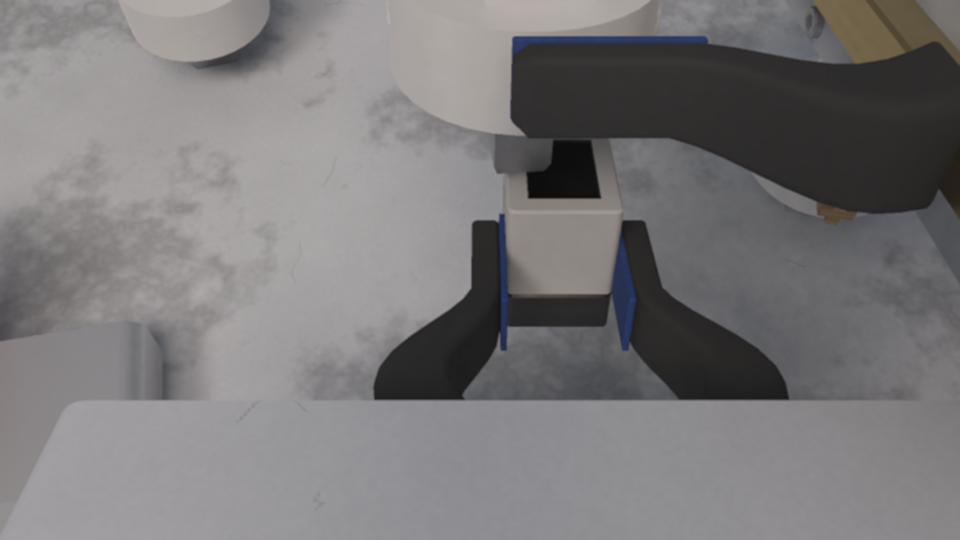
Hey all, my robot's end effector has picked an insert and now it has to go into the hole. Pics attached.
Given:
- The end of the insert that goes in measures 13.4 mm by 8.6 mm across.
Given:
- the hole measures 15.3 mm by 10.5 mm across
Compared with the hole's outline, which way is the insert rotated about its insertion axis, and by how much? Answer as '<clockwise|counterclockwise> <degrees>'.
counterclockwise 7.8
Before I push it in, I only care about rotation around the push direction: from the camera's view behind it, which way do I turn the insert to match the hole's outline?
Clockwise
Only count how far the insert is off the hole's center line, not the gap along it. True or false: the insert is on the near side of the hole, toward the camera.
False
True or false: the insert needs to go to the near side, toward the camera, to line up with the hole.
True
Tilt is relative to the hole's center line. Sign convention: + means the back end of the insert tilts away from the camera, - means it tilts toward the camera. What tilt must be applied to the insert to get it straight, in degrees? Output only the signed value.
+2.1
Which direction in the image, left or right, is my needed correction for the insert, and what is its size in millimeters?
Right, 7 mm
